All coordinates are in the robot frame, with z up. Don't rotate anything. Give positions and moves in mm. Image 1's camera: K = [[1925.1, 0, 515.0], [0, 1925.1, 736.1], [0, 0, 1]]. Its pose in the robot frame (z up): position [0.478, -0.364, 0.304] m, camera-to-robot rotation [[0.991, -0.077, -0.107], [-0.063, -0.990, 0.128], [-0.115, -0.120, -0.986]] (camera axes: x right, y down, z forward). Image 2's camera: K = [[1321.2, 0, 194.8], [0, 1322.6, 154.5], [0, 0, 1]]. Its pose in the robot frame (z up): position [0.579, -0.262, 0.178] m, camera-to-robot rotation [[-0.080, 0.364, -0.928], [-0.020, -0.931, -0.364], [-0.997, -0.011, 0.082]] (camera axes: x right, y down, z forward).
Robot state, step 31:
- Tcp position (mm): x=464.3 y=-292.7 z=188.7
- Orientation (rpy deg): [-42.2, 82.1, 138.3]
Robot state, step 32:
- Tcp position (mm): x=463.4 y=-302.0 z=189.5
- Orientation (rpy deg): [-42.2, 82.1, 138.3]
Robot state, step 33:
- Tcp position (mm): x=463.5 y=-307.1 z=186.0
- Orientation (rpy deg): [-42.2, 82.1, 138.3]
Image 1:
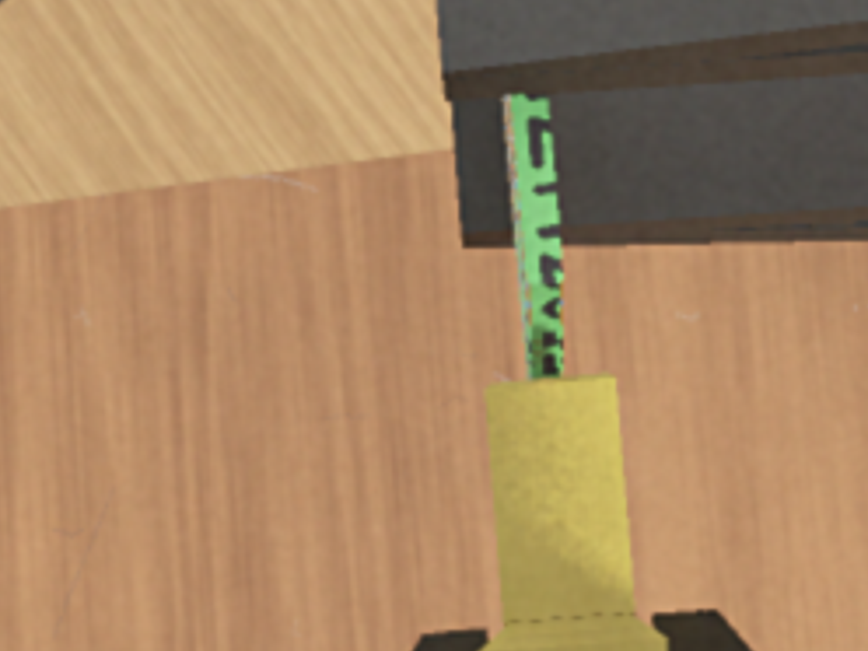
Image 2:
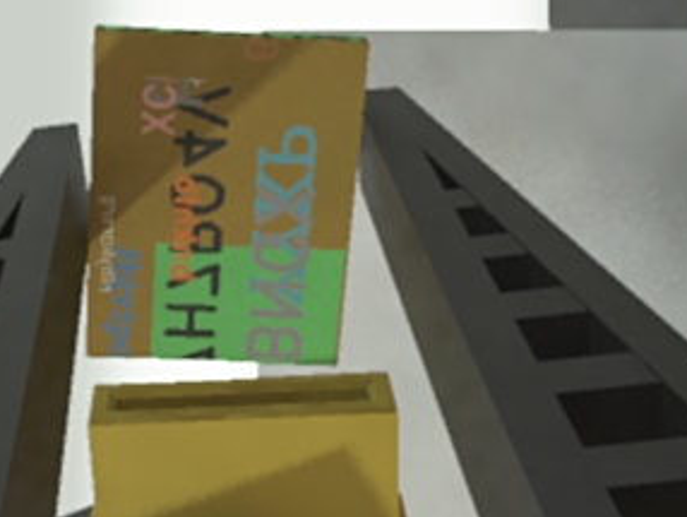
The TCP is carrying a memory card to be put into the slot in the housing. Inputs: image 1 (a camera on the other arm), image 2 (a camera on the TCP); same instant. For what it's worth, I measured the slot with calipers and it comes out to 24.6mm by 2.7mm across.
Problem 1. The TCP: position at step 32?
x=463.4 y=-302.0 z=189.5

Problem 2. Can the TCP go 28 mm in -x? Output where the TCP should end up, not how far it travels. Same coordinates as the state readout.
x=435.5 y=-307.1 z=186.0

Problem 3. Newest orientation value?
[-42.2, 82.1, 138.3]

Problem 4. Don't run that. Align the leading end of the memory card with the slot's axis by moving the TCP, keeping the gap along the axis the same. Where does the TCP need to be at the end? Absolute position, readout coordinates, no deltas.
x=463.4 y=-307.0 z=183.3
